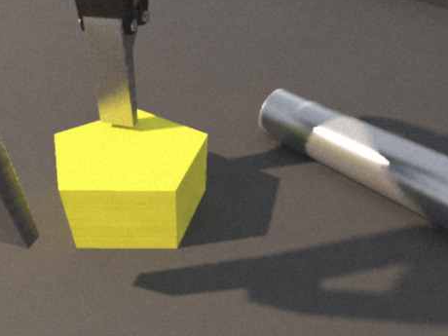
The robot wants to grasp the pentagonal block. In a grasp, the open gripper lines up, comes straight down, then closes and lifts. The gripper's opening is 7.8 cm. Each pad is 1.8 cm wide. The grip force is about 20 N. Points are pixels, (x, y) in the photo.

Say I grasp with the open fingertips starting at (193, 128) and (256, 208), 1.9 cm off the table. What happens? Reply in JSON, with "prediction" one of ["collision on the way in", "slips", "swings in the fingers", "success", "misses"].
{"prediction": "slips"}
